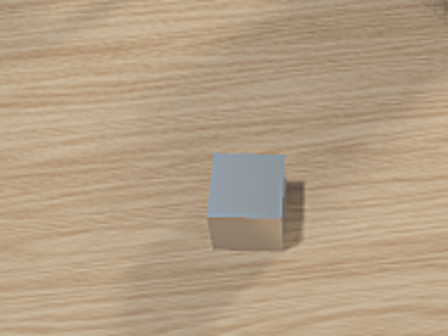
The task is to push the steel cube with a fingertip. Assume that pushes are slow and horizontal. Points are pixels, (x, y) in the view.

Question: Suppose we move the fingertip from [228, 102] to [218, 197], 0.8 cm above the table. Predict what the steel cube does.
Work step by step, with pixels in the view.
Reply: In the view, it goes mostly down.
The center of mass is at [248, 202]. Projected to the push's height, it's at [249, 209].
The push's line passes left of the center of mass.
Pushing down, left of the center of mass, turns it counterclockwise.
Answer: It slides, and turns counterclockwise by about 30° (seen from above).
